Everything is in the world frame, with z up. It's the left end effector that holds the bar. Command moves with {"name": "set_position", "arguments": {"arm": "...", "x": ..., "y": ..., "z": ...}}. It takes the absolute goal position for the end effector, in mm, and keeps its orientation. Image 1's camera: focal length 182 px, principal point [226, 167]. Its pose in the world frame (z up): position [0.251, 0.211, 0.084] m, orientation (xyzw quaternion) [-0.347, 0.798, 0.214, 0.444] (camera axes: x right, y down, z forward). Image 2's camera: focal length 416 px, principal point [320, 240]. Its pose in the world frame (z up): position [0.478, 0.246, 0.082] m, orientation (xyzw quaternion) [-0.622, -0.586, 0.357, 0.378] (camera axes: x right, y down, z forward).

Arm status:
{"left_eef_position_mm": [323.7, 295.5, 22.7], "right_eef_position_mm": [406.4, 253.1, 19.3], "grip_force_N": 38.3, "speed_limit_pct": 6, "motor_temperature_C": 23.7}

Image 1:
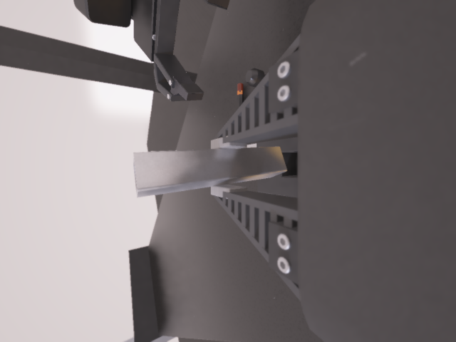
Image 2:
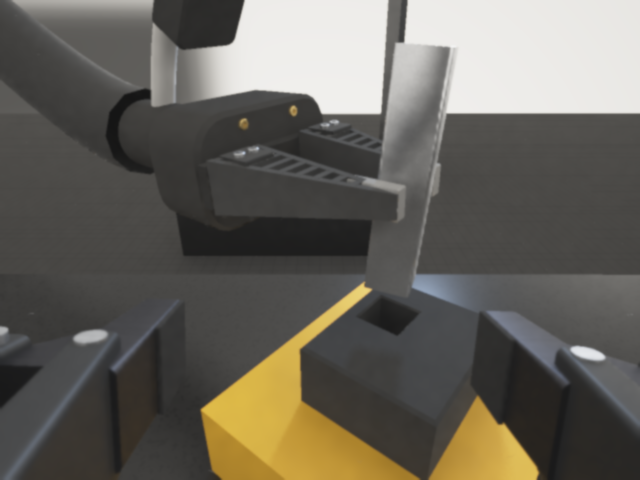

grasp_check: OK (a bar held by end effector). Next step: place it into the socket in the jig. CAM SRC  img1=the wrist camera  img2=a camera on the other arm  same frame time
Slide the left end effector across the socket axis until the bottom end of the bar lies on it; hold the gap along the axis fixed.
{"name": "set_position", "arguments": {"arm": "left", "x": 322.3, "y": 296.8, "z": 22.7}}
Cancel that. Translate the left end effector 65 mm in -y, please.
{"name": "set_position", "arguments": {"arm": "left", "x": 323.7, "y": 230.5, "z": 22.7}}
